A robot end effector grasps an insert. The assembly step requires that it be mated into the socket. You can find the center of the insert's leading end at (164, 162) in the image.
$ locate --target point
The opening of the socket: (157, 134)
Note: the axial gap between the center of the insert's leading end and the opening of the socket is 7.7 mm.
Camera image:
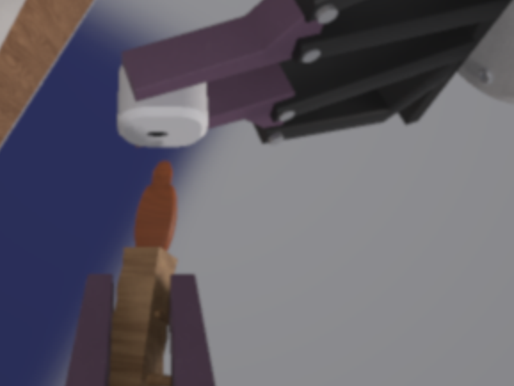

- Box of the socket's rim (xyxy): [146, 131, 167, 136]
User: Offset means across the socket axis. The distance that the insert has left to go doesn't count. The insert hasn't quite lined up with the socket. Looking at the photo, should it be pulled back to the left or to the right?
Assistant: It should be pulled back to the left.
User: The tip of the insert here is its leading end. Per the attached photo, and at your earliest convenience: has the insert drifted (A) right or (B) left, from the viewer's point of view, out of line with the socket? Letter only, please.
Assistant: A
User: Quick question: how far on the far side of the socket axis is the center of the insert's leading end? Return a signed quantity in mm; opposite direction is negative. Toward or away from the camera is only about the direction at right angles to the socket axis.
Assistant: -1
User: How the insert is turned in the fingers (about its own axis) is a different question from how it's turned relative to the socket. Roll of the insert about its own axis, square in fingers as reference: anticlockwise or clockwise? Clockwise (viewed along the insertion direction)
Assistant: Anticlockwise
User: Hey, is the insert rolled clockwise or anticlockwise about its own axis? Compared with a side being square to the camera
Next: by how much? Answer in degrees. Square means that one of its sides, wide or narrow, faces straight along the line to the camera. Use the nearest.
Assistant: Unclear from this view: somewhere between 25 degrees anticlockwise and 64 degrees anticlockwise. I'd look again from closer, or from another side.
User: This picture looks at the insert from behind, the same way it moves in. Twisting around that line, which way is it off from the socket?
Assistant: Counterclockwise.
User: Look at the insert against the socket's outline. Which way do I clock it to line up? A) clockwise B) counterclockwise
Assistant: A
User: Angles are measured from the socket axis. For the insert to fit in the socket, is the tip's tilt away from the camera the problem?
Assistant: No
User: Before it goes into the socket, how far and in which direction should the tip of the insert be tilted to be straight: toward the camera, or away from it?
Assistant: 2° away from the camera
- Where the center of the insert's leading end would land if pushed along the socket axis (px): (163, 132)
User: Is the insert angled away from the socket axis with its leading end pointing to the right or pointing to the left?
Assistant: Right
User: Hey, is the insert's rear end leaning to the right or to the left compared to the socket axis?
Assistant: Left
